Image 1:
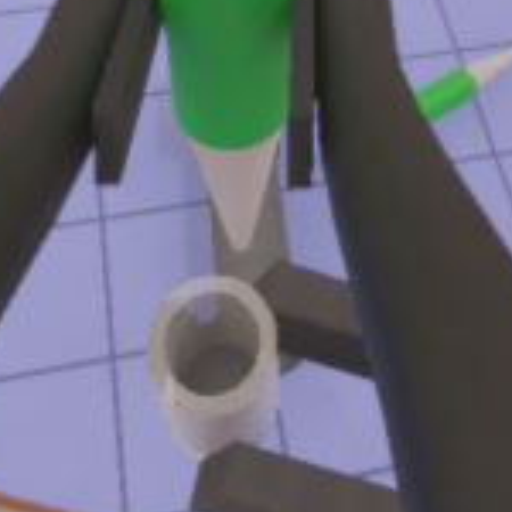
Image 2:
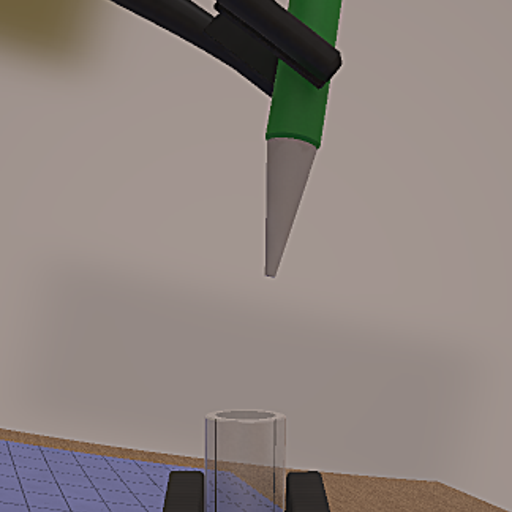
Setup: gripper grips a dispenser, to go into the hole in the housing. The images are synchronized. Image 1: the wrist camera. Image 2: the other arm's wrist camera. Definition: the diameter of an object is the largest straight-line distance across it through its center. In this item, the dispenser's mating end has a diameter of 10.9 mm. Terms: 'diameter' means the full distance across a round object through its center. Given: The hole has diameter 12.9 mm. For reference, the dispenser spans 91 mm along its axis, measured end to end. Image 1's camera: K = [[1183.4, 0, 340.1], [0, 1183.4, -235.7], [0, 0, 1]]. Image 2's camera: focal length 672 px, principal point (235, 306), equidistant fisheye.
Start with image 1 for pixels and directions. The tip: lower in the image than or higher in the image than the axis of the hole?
higher

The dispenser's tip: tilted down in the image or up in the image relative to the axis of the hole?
down
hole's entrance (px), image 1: (212, 342)
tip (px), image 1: (240, 241)
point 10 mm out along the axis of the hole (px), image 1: (208, 322)
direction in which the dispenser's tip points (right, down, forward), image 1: [-0.03, 0.76, 0.65]
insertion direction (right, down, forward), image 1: [-0.04, 0.63, 0.77]
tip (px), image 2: (270, 276)
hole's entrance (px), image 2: (245, 415)
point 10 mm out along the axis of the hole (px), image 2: (246, 368)
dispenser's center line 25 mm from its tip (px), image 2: (289, 161)
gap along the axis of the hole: 29 mm
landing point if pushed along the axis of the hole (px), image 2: (268, 417)
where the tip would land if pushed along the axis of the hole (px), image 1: (246, 311)
